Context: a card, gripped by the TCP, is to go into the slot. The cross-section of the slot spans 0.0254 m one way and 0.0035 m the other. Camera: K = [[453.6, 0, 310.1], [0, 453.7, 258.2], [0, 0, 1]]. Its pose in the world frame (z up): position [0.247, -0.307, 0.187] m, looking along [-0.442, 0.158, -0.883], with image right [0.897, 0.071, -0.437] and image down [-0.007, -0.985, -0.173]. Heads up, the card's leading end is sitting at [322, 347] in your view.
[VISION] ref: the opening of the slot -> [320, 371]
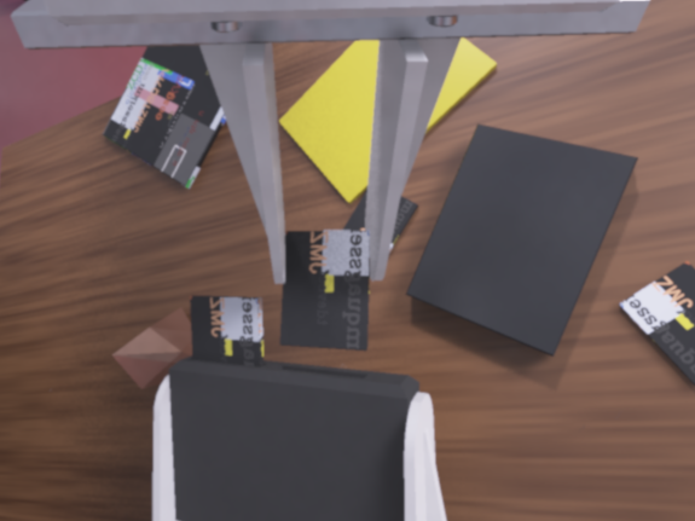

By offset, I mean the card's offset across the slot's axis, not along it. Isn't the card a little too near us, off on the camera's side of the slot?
No
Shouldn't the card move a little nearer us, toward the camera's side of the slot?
Yes
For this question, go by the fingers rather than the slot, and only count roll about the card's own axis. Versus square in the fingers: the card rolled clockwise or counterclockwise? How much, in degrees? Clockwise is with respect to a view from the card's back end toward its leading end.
16° clockwise
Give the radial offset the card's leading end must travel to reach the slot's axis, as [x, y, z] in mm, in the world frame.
[0.0, -0.4, 1.8]
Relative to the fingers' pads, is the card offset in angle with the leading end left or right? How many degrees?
4° left
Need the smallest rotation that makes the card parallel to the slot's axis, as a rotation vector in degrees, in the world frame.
[10, 0, 0]
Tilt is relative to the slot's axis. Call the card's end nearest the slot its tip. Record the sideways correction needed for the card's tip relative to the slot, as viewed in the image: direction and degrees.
Right, 4°
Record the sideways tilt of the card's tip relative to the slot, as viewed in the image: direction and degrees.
Left, 4°
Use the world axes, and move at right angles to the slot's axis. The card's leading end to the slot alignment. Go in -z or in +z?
+z
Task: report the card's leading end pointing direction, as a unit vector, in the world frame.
[0.01, -1.00, -0.06]
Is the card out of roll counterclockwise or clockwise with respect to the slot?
Counterclockwise
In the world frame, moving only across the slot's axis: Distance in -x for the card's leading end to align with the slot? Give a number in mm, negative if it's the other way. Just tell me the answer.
0.0
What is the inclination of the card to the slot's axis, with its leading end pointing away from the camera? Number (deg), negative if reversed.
-9
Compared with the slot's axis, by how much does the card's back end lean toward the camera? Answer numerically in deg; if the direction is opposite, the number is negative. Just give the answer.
-9
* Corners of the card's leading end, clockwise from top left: [279, 345], [282, 344], [367, 350], [366, 351]
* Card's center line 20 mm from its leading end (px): [325, 274]
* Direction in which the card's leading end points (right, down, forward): [-0.04, 0.99, -0.11]
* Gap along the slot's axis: 6.0 mm
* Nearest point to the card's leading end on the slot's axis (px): [319, 349]
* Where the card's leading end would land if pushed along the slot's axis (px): [323, 369]
